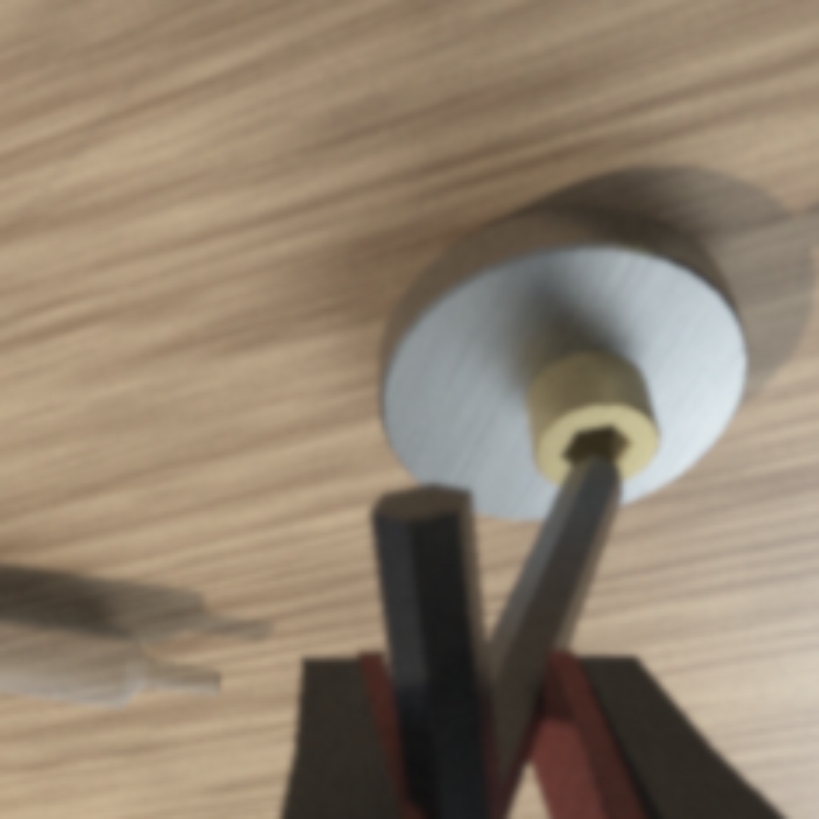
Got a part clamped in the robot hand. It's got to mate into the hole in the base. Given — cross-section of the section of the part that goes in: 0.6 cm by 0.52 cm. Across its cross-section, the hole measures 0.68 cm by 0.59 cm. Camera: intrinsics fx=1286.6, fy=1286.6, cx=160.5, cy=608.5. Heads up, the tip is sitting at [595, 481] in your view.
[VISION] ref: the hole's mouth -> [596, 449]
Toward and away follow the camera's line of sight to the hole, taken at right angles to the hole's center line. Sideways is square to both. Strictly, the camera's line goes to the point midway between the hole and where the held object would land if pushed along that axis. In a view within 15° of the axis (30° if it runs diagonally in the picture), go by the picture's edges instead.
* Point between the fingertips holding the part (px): [455, 698]
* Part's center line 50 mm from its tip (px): [493, 730]
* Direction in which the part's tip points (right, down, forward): [0.41, -0.43, 0.80]
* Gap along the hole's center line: 7.1 mm
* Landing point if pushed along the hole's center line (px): [586, 434]
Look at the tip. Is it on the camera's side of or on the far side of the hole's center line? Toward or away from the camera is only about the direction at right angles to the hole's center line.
Camera's side
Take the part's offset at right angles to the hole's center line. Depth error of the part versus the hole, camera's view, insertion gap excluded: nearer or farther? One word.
nearer
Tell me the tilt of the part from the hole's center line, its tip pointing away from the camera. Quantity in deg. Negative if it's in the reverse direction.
26.9
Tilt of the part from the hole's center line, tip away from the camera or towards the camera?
Away
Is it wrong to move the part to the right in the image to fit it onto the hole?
No
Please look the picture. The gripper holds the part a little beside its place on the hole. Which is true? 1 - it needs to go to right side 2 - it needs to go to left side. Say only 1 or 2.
1
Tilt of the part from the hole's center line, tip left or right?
Right
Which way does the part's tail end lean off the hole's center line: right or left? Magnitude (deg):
Left, 11.3 degrees
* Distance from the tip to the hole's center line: 2.5 mm
